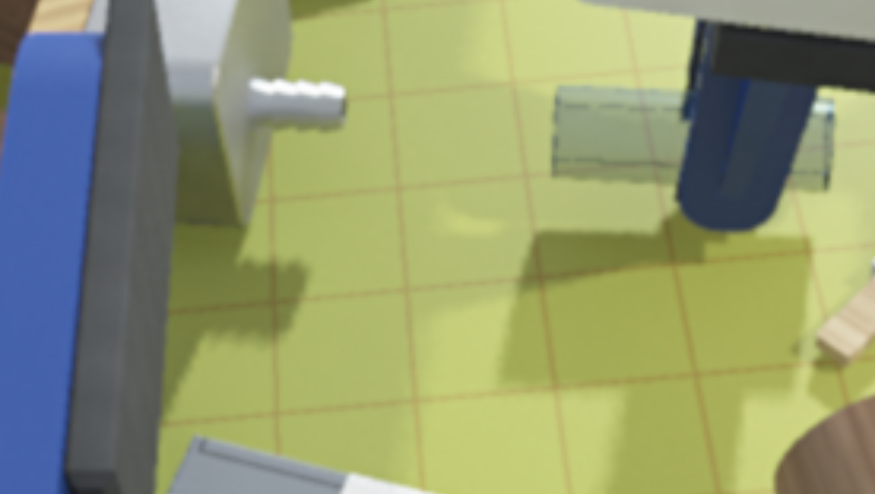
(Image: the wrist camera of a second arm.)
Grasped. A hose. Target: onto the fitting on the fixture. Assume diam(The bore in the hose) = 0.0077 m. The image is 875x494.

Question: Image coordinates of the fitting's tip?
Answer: x=344, y=109
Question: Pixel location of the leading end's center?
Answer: x=554, y=131
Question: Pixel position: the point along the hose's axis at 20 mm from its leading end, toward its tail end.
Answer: x=702, y=139
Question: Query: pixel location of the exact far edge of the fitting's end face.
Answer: x=347, y=109
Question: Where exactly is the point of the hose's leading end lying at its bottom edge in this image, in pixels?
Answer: x=552, y=178
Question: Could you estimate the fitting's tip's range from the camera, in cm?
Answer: 26.5 cm
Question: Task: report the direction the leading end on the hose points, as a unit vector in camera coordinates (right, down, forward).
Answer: [-0.99, -0.06, 0.14]
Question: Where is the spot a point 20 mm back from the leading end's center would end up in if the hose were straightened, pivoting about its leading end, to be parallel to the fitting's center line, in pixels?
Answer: x=702, y=139
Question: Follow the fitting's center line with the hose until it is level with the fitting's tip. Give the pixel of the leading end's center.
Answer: x=344, y=120
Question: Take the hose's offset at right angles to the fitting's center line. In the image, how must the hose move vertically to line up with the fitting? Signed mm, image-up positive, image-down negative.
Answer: +2 mm
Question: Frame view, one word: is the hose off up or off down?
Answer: down
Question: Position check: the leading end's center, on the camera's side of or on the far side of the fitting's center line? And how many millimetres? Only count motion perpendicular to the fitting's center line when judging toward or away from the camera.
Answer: Hard to tell from this view: somewhere between 6 mm to the camera's side and 5 mm to the far side. A closer look or another angle would help.
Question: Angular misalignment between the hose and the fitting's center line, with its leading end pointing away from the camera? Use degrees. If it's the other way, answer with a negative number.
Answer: -1
